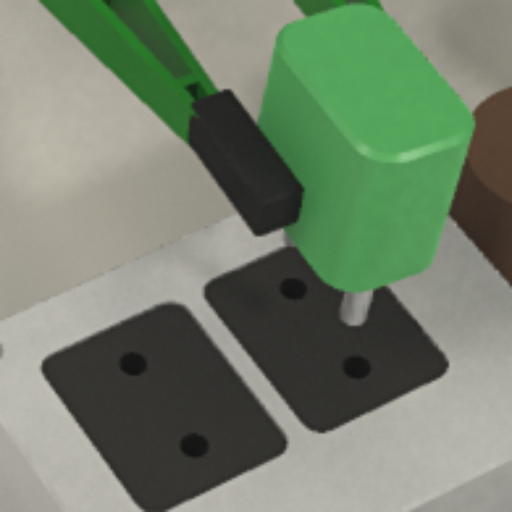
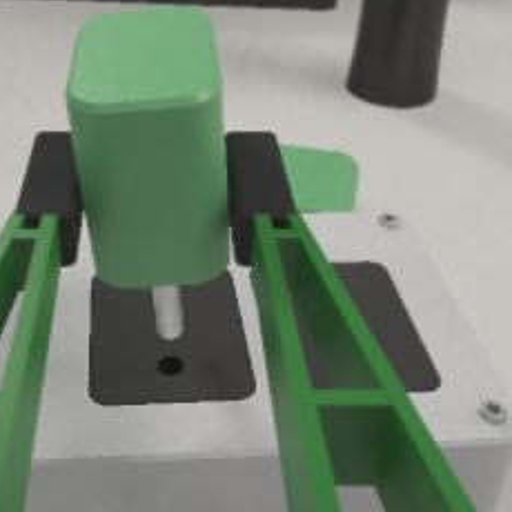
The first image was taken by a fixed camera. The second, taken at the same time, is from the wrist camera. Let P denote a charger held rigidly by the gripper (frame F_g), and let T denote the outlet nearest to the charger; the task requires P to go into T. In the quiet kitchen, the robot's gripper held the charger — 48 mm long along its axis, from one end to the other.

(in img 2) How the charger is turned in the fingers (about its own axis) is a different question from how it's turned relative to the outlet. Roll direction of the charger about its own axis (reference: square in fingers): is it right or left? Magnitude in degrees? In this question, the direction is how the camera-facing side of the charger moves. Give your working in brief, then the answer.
Across its tip, its midline runs from (158, 294) to (181, 292)
Square in the fingers, that would run from (158, 294) to (181, 292)
So it's rolled about 0°
=> 0°
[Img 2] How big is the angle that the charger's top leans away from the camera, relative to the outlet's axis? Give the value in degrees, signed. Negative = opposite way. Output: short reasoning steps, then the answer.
If it were straight, the charger would be seen about 50° from end-on
It's seen about 48° from end-on
Its top leans 50 - 48 = 2° closer to the camera, so its tip points farther from the camera
=> -2
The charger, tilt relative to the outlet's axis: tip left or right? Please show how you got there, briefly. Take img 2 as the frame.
Tip at (169, 293)
30 mm back along its center line: (154, 151)
If it were straight, that would be at (171, 147)
The difference has a component of 17.0 px left
At about 6.3 px/mm, that's 17.0 / 6.3 = 2.7 mm
Its top leans asin(2.7 / 30) = 5° that way, so its tip points right
=> Right
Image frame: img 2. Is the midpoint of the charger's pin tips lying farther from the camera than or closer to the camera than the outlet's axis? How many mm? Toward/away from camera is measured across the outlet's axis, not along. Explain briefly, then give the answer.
Img 2: tip at (169, 293), outlet at (166, 328)
Img 1: tip at (321, 278), outlet at (324, 327)
Let g be the gap along the axis, d the offset away from img 2's camera, and s the offset to the right in img 2
s ≈ 0.4 mm
In img 2 it looks 6.2 mm out along the axis: 0.73 g + 0.68 d = 6.2
In img 1 it looks 8.1 mm out along the axis: 0.6 g - 0.62 d - 0.5 s = 8.1
Solving: g = 11.0 mm, d = -2.7 mm
=> Closer, 2.7 mm
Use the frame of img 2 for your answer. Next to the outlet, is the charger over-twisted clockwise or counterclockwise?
clockwise
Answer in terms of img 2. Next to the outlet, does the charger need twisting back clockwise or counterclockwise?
counterclockwise
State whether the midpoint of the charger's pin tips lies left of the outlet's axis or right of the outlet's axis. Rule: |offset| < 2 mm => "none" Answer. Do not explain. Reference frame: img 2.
none
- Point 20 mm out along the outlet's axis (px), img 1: (338, 256)
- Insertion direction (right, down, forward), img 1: [0.01, 0.62, 0.78]
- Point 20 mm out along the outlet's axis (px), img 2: (167, 243)
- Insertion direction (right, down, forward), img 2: [0.00, 0.86, 0.51]
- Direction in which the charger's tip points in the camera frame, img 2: [0.09, 0.84, 0.53]
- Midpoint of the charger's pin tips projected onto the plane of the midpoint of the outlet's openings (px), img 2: (169, 338)
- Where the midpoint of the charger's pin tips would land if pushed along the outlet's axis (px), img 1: (314, 316)
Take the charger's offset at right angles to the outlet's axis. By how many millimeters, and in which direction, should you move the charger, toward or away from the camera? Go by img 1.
1.9 mm toward the camera
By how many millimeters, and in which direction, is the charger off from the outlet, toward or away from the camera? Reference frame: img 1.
1.9 mm away from the camera
